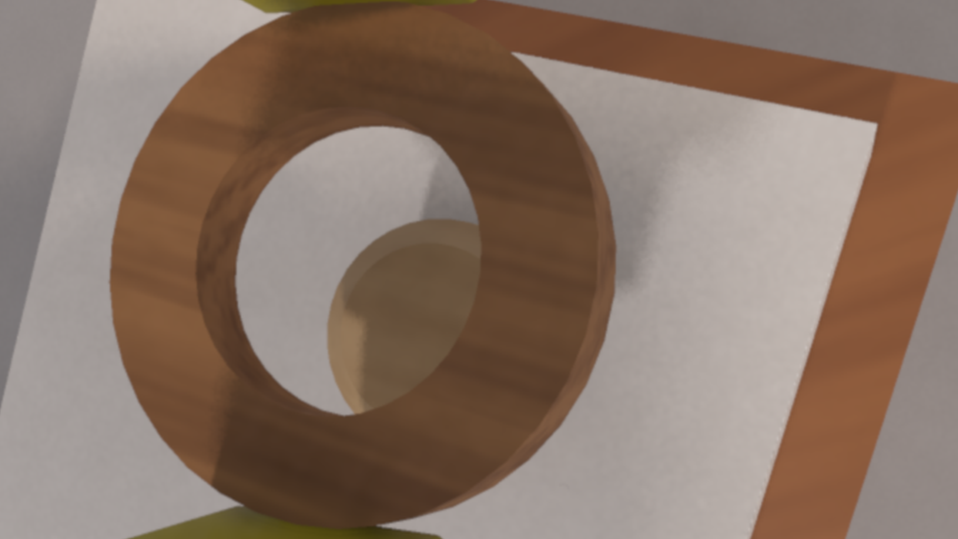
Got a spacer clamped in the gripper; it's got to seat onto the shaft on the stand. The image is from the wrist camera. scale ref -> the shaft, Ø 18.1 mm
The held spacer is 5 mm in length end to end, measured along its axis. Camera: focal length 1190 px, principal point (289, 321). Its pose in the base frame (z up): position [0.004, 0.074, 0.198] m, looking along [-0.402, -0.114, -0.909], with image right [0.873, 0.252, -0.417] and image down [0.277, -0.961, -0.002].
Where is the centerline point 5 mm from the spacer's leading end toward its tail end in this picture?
(332, 261)
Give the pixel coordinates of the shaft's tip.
(427, 337)
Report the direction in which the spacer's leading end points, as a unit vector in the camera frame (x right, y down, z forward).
[0.44, 0.08, 0.90]
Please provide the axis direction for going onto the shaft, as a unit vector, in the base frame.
[0.00, 0.00, -1.00]
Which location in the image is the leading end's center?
(364, 270)
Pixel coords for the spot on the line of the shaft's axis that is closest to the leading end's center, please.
(360, 339)
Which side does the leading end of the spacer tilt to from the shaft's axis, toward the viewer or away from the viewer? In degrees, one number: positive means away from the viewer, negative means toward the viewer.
-2
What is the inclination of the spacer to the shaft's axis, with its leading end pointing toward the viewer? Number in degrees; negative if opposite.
2
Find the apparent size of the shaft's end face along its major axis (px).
188
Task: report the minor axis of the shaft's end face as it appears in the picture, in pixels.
179
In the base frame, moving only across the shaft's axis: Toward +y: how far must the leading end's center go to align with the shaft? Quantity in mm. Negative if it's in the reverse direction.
-4
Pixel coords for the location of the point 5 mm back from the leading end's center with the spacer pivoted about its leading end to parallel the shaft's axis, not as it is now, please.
(334, 267)
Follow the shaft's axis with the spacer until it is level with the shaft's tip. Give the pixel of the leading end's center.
(431, 278)
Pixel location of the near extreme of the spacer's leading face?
(616, 276)
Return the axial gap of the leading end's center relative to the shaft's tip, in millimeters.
14
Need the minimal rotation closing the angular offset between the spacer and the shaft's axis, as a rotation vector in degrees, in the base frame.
[4, 3, 0]
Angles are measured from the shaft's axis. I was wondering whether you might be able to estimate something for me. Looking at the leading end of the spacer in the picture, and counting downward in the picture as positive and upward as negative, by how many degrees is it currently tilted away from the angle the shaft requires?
+4°
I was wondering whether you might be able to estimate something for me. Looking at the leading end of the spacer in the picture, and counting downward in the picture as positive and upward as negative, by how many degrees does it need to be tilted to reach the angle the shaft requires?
-4°
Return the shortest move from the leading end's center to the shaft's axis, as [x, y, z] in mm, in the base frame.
[1.0, -4.3, 0.0]
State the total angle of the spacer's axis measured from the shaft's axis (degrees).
5
